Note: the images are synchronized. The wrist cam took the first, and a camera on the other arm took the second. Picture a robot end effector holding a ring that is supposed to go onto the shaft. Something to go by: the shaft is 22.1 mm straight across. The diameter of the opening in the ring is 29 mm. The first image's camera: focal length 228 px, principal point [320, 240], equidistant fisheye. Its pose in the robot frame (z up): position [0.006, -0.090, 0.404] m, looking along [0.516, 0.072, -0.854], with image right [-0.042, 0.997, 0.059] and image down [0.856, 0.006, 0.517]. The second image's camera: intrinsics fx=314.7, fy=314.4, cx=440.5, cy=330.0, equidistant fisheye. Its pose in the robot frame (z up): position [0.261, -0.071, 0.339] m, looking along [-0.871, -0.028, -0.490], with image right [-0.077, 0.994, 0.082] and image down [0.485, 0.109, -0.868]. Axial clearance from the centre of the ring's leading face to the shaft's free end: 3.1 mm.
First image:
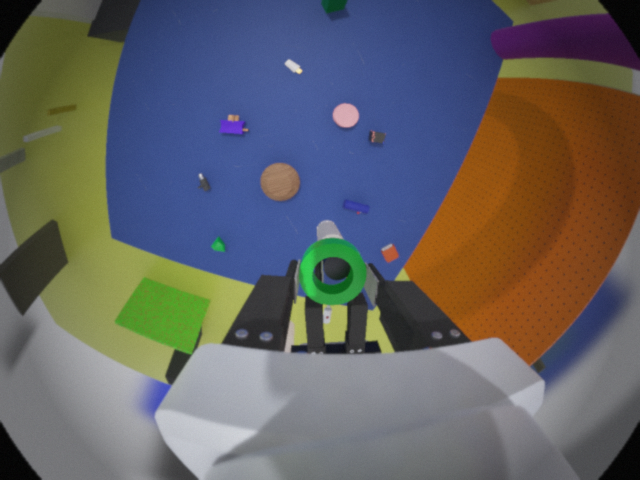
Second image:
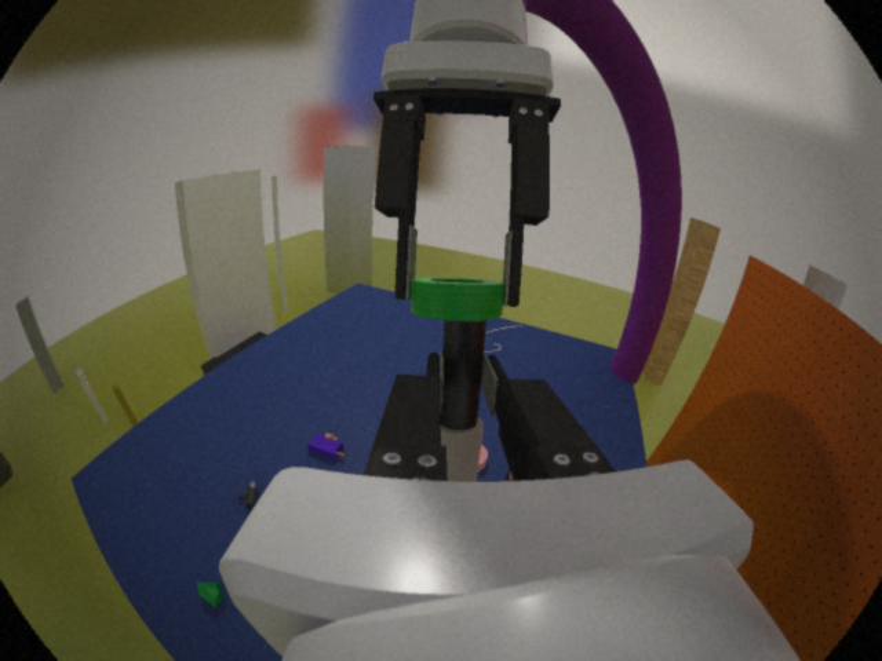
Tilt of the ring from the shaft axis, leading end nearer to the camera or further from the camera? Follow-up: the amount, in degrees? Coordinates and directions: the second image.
Further, 3°
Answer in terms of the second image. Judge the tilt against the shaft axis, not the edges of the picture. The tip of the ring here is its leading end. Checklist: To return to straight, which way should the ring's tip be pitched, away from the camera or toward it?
The tip should be pitched 3° toward the camera.
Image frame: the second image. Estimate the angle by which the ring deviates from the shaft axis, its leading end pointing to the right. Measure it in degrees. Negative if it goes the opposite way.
1
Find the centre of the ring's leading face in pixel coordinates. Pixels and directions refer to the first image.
[331, 267]
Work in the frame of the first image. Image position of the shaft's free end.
[337, 267]
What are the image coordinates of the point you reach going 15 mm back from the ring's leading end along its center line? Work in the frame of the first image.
[332, 275]
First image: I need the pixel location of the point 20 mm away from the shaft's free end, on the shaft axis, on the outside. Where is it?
[340, 276]
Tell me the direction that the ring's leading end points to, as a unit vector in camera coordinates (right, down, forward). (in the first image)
[0.01, -0.26, 0.97]
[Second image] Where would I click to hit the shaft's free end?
[465, 318]
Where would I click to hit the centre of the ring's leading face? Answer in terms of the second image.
[456, 312]
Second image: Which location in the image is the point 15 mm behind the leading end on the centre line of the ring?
[457, 283]
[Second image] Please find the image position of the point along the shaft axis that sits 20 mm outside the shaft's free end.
[468, 280]
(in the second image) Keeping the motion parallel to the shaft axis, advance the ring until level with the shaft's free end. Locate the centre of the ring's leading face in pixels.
[456, 318]
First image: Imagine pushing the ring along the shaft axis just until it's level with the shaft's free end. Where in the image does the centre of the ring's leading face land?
[331, 266]
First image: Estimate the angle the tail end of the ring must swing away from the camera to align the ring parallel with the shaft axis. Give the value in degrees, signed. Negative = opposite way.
-2
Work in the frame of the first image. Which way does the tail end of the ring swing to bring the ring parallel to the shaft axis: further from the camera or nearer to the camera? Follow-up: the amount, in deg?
Nearer, 2°
